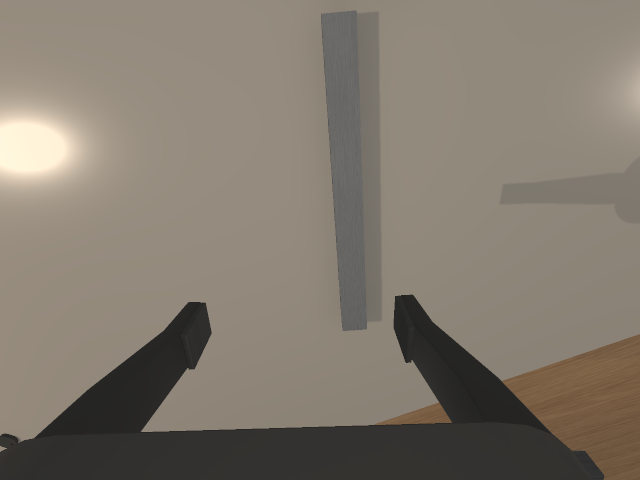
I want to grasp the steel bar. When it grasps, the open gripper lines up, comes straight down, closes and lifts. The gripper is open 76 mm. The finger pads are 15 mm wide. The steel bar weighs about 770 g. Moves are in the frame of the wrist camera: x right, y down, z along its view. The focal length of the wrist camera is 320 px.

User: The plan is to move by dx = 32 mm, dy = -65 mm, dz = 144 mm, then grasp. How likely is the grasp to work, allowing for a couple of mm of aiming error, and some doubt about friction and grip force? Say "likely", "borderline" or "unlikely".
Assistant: likely

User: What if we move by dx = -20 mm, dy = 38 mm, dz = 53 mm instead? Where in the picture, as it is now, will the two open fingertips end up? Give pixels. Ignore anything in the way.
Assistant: (205, 360) and (337, 356)

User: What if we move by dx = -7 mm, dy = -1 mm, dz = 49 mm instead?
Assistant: (226, 294) and (360, 290)

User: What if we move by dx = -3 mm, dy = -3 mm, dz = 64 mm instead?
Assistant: (240, 286) and (364, 282)

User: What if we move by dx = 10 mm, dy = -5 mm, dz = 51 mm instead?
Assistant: (258, 286) and (391, 281)

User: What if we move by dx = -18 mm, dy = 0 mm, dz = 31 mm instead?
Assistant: (194, 302) and (343, 297)

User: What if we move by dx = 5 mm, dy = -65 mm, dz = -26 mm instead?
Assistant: (197, 140) and (428, 131)

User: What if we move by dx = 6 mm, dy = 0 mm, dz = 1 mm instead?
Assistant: (223, 316) and (406, 310)

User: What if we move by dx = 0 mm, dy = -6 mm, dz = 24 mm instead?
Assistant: (225, 294) and (382, 289)
